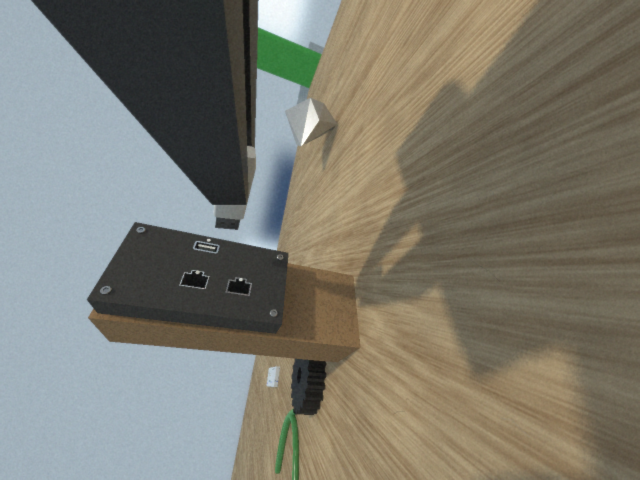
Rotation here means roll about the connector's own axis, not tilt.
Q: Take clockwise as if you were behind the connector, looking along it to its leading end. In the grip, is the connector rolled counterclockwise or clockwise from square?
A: counterclockwise

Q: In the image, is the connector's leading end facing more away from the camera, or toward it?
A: away
